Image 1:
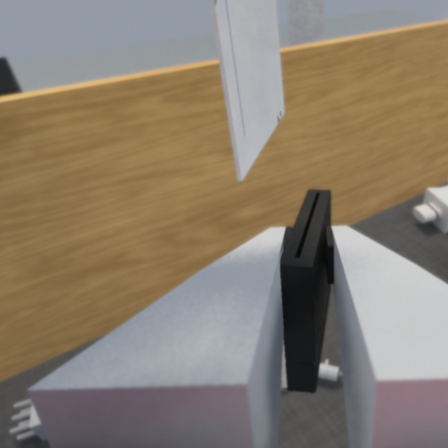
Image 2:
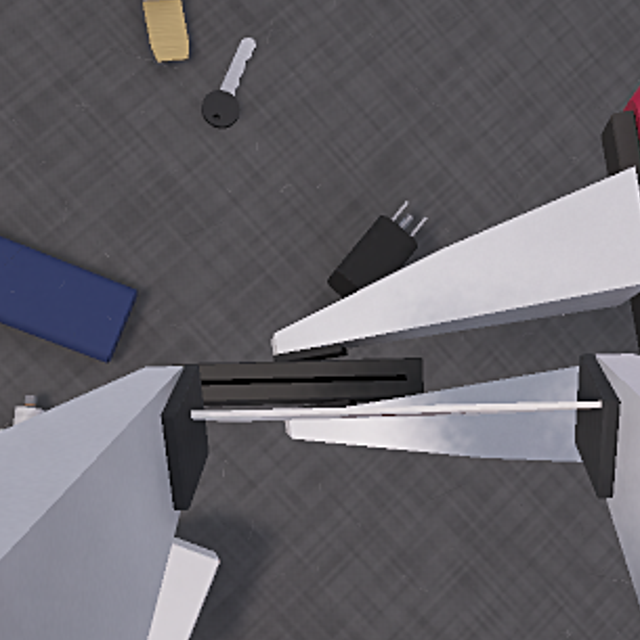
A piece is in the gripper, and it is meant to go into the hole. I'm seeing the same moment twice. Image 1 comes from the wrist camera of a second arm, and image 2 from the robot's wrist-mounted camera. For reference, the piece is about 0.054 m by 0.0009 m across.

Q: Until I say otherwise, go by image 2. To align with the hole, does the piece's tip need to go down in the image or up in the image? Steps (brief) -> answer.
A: Leading end at (351, 416), hole at (297, 380)
Gap along the axis ≈ 30.2 mm
Pushed straight in, it lands at (356, 417)
Its miss has a component of 37.0 px down in the image
Scale that way ≈ 3.99 px/mm
Offset = 37.0 / 3.99 = 9.3 mm
=> Up
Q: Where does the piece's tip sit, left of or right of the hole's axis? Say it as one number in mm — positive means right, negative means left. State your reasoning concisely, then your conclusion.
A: Leading end at (351, 416), hole at (297, 380)
Gap along the axis ≈ 30.2 mm
Pushed straight in, it lands at (356, 417)
Its miss has a component of 58.8 px right
Scale that way ≈ 4.0 px/mm
Offset = 58.8 / 4.0 = 14.7 mm
=> +14.7
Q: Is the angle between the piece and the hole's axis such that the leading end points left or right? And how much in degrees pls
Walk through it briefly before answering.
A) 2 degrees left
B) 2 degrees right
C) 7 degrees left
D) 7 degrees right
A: Leading end at (351, 416)
50 mm back along its center line: (374, 413)
If it were straight, that would be at (338, 413)
The difference has a component of 35.5 px right
At about 6.0 px/mm, that's 35.5 / 6.0 = 5.9 mm
Its rear end leans asin(5.9 / 50) = 7° that way, so its leading end points left
=> C
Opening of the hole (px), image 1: (309, 219)
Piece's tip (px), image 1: (266, 140)
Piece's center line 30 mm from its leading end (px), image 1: (252, 17)
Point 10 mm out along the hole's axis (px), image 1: (308, 192)
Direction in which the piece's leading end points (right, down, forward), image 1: [0.04, 0.83, 0.56]
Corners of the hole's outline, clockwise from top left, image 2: (191, 380), (402, 374), (403, 380), (192, 385)
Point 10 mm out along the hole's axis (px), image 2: (293, 378)
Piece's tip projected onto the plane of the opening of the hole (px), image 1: (273, 236)
